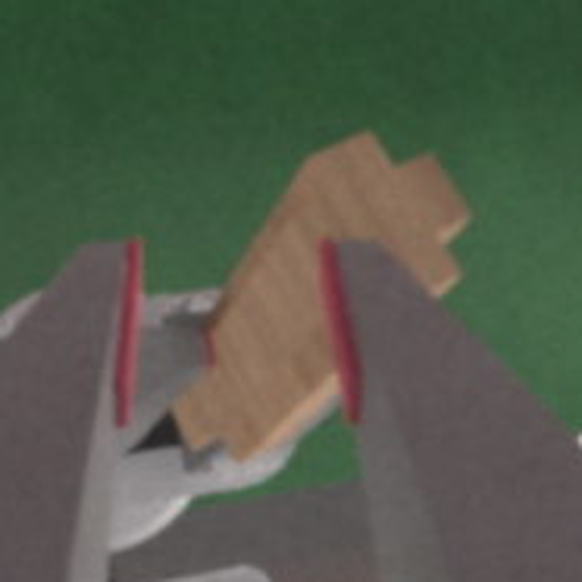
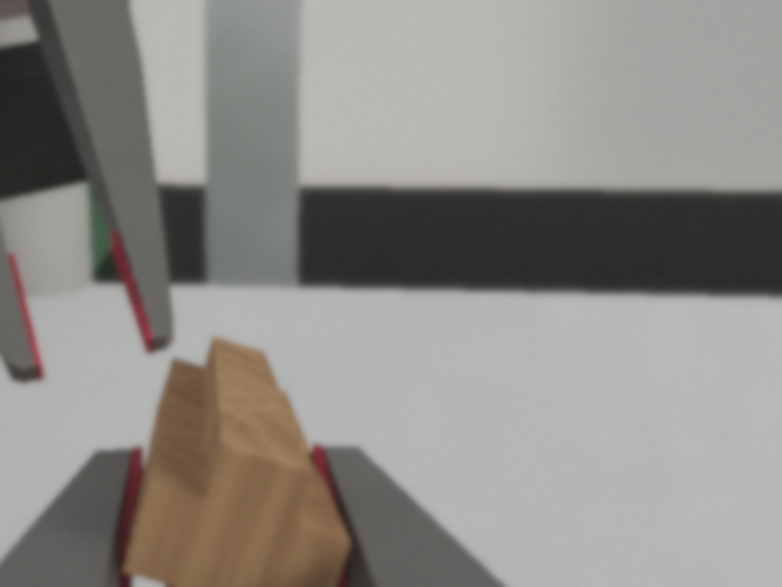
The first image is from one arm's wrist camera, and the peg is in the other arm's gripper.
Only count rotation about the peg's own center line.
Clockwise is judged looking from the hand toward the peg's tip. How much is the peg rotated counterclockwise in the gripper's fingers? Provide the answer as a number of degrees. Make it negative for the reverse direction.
-18
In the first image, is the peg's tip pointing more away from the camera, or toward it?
toward
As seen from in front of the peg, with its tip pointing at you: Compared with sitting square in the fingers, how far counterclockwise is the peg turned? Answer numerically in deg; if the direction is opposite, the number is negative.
18
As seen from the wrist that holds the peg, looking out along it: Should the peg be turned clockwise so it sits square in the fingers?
no
